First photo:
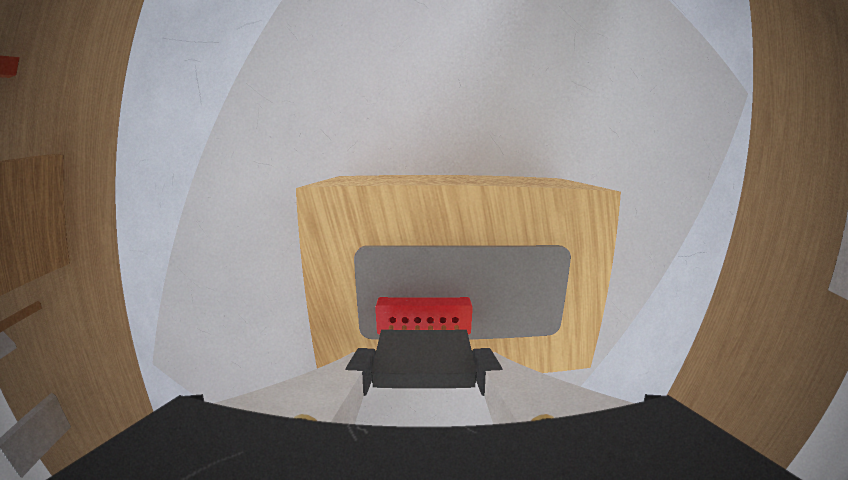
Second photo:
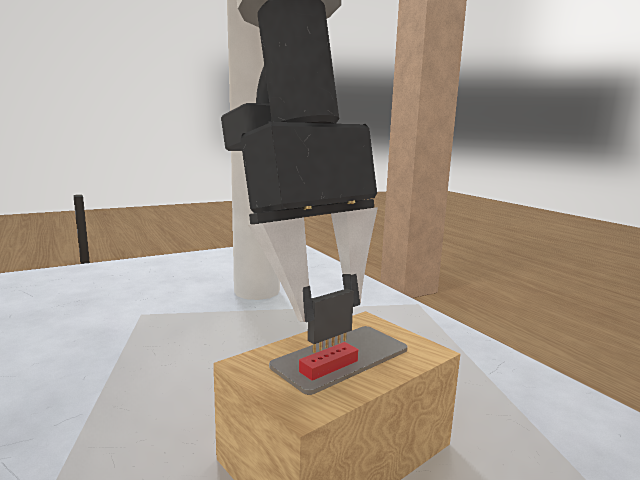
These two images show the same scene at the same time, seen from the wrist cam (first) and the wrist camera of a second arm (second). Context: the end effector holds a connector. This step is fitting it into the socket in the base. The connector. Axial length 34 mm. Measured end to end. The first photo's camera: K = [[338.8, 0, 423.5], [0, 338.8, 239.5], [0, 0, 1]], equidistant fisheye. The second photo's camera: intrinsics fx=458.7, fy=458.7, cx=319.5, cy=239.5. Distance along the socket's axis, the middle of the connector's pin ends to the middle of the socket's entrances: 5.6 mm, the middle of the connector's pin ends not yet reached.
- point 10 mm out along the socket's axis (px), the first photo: [423, 332]
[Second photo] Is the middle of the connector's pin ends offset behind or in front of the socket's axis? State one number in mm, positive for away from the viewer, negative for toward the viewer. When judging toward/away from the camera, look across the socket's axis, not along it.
0.0
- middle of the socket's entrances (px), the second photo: [329, 354]
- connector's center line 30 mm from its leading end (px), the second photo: [331, 301]
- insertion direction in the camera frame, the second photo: [-0.03, 0.97, 0.25]
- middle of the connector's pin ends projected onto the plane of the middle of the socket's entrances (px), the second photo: [329, 354]
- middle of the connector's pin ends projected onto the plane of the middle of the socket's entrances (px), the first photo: [423, 320]
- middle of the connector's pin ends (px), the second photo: [329, 346]
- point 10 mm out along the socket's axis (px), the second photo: [330, 339]
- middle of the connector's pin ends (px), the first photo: [423, 327]
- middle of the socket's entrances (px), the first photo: [423, 320]
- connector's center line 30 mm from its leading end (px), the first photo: [423, 373]
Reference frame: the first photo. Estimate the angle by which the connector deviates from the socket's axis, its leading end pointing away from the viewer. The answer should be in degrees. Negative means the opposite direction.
0
